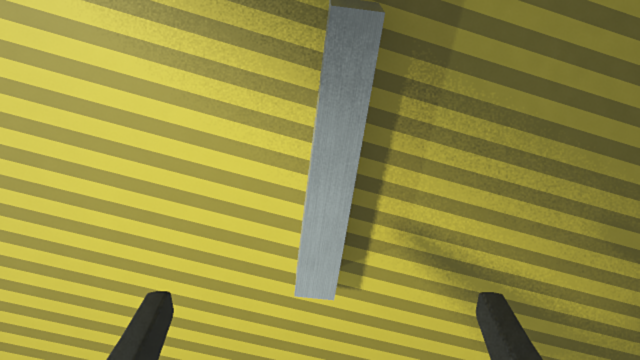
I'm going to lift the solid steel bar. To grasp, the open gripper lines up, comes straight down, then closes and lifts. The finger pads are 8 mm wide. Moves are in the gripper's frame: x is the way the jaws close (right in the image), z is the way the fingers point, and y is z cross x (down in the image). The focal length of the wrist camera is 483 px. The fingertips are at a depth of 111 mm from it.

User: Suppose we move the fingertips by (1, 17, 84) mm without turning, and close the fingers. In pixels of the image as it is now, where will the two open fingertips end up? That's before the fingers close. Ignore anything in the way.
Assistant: (239, 187) and (415, 188)

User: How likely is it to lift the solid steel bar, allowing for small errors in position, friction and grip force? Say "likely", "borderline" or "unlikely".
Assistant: unlikely

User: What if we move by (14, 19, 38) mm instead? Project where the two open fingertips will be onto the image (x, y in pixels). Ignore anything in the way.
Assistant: (258, 265) and (479, 265)

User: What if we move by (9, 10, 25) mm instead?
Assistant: (234, 269) and (480, 270)
